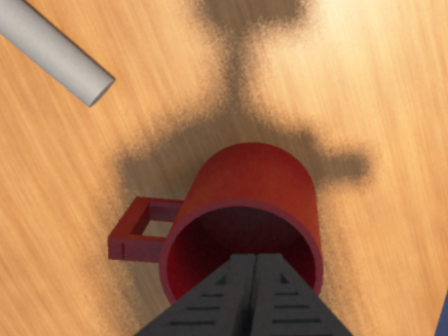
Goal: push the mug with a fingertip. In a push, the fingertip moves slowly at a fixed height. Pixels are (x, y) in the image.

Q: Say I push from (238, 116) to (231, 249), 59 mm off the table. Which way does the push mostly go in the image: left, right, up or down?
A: down

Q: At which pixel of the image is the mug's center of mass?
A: (238, 227)

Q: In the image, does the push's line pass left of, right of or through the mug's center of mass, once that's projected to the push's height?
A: Through it

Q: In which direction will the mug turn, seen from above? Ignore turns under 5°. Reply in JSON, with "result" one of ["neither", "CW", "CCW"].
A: {"result": "neither"}
